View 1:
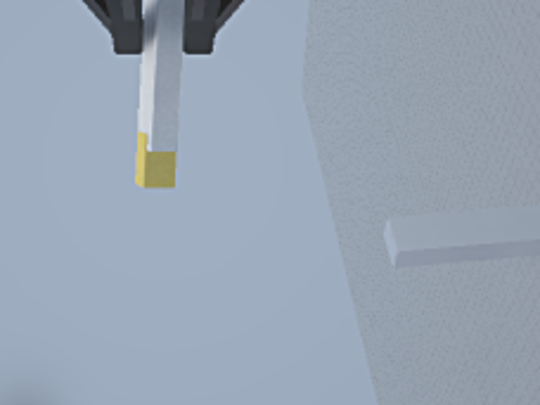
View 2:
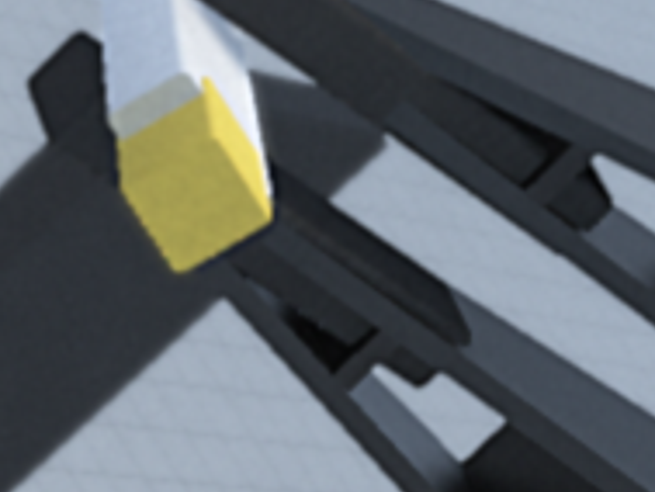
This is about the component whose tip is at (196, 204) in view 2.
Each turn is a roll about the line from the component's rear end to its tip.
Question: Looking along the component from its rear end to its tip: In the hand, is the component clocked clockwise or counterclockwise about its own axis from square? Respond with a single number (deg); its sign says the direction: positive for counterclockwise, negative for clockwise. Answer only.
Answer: 15.8
